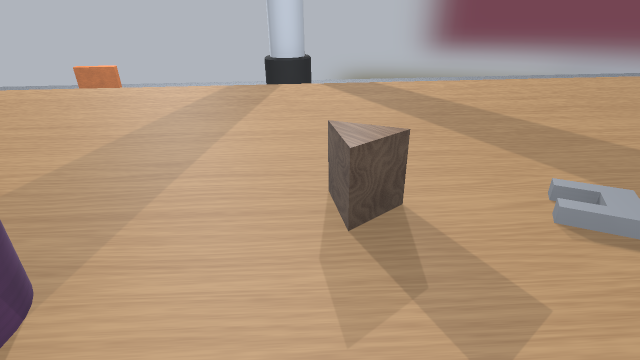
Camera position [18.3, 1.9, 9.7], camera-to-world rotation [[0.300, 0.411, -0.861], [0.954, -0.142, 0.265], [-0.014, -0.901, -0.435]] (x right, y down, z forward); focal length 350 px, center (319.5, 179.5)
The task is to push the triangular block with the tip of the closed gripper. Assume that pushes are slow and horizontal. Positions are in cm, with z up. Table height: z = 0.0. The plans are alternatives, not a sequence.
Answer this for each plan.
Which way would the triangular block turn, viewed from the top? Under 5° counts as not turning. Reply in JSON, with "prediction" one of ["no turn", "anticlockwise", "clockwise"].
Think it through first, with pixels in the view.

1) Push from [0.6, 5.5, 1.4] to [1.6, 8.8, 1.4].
Center of mass: [360, 171]
Path: [288, 175] to [348, 174]
Looking along the push, its line passes 1.3 cm left of the center of mass.
Pushing on the left turns it clockwise.
Answer: {"prediction": "clockwise"}

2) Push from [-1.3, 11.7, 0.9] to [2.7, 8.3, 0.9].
Center of mass: [360, 171]
Path: [374, 157] to [348, 191]
Looking along the push, its line passes 0.6 cm right of the center of mass.
Pushing on the right turns it counterclockwise.
Answer: {"prediction": "anticlockwise"}

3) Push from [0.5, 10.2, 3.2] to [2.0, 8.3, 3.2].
Center of mass: [360, 171]
Path: [365, 134] to [345, 147]
Looking along the push, its line passes 1.1 cm right of the center of mass.
Pushing on the right turns it counterclockwise.
Answer: {"prediction": "anticlockwise"}

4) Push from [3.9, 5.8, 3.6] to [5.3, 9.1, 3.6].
Center of mass: [360, 171]
Path: [309, 160] to [387, 161]
Looking along the push, its line passes 2.0 cm right of the center of mass.
Pushing on the right turns it counterclockwise.
Answer: {"prediction": "anticlockwise"}

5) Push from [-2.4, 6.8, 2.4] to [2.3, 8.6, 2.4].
Center of mass: [360, 171]
Path: [296, 139] to [351, 162]
Looking along the push, its line passes 0.1 cm left of the center of mass.
That leaves almost no lever to turn it.
Answer: {"prediction": "no turn"}
